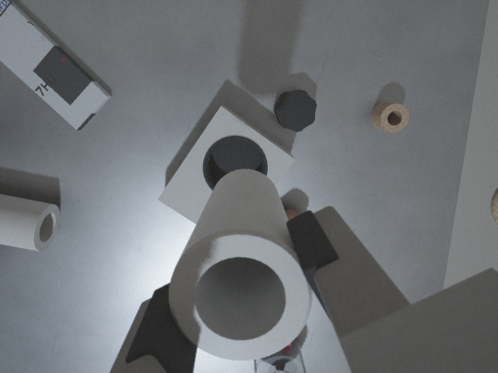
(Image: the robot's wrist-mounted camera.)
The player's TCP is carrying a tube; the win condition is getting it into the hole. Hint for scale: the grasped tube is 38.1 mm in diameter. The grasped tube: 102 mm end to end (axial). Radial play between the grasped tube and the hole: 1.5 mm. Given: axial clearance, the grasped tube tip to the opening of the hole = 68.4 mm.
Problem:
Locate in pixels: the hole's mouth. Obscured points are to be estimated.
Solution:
(235,168)
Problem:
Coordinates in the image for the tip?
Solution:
(245,202)
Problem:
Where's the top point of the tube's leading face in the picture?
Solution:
(245,168)
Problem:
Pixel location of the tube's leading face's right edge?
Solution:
(279,202)
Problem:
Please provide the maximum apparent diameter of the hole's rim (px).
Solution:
55
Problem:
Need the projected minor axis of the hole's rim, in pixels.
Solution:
53
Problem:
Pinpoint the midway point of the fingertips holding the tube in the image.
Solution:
(242,272)
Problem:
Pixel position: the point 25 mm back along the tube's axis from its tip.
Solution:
(244,215)
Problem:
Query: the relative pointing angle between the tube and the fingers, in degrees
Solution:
5
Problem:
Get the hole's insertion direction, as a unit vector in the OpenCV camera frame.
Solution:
[-0.01, -0.27, 0.96]
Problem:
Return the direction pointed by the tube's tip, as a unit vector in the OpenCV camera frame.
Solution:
[0.01, -0.19, 0.98]
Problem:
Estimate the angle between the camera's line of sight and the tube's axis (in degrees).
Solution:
14
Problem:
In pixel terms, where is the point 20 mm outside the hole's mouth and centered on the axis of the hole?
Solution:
(234,175)
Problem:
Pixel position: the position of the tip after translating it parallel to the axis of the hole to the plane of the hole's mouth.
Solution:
(243,173)
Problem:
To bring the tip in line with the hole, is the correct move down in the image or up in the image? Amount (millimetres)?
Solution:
3.5 mm up
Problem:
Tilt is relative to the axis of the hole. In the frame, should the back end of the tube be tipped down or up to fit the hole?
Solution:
down
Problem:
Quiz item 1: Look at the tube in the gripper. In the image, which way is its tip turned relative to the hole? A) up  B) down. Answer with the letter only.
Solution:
B
